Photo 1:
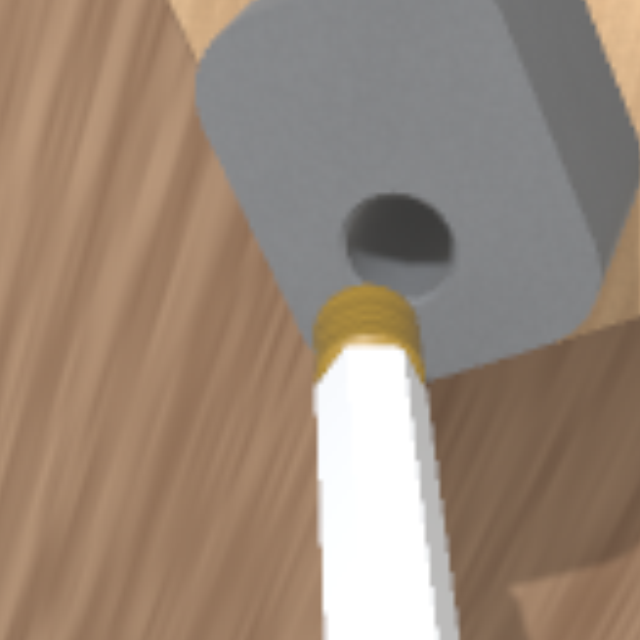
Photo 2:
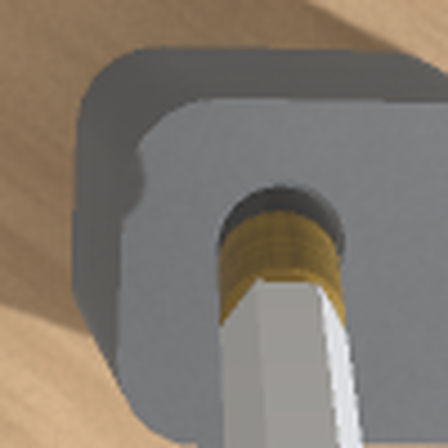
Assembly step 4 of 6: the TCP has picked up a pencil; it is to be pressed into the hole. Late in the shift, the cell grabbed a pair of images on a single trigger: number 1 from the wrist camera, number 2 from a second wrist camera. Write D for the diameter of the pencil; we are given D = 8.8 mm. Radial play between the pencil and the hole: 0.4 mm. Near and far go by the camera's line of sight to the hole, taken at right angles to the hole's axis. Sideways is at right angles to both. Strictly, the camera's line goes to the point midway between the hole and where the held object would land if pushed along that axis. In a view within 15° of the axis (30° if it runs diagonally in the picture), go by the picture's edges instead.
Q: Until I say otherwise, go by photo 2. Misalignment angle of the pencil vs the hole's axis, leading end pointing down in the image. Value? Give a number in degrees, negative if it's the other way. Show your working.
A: Leading end at (277, 259)
20 mm back along its center line: (289, 400)
If it were straight, that would be at (344, 333)
The difference has a component of 68.1 px down in the image
At about 14.74 px/mm, that's 68.1 / 14.74 = 4.6 mm
Its rear end leans asin(4.6 / 20) = 13° that way, so its leading end points up in the image
So: -13

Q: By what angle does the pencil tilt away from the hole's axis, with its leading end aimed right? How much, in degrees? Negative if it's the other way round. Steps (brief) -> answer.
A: Leading end at (277, 259)
20 mm back along its center line: (289, 400)
If it were straight, that would be at (344, 333)
The difference has a component of 51.2 px left
At about 15.0 px/mm, that's 51.2 / 15.0 = 3.4 mm
Its rear end leans asin(3.4 / 20) = 10° that way, so its leading end points right
So: +10

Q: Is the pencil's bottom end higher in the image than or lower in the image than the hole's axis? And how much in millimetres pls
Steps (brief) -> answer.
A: Leading end at (277, 259), hole at (278, 247)
Gap along the axis ≈ 9.8 mm
Pushed straight in, it lands at (249, 228)
Its miss has a component of 20.2 px up in the image
Scale that way ≈ 12.58 px/mm
Offset = 20.2 / 12.58 = 1.6 mm
So: Higher, 1.6 mm
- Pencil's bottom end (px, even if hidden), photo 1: (365, 326)
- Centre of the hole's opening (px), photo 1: (397, 250)
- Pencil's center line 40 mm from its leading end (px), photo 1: (389, 604)
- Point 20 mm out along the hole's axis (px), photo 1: (337, 347)
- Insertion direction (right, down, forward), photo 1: [0.26, -0.51, 0.82]
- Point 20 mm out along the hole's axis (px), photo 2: (342, 315)
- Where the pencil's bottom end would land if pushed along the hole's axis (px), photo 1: (393, 280)
